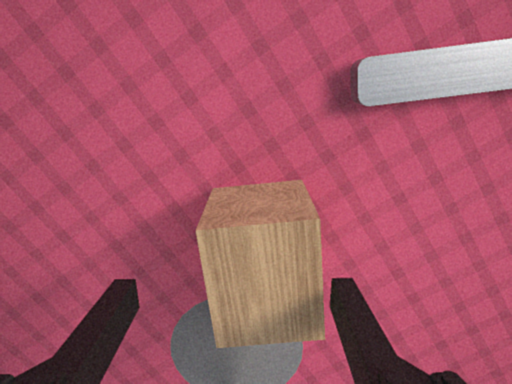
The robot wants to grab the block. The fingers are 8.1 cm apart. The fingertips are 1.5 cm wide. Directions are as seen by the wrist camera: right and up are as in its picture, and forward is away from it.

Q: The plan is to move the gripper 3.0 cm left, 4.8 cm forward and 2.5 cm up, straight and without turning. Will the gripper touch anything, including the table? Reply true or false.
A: true
